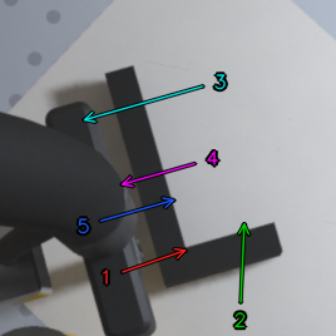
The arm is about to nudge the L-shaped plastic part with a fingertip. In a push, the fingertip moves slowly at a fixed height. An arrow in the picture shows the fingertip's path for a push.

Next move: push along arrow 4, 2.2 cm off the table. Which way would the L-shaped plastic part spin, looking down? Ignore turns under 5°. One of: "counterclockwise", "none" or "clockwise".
counterclockwise
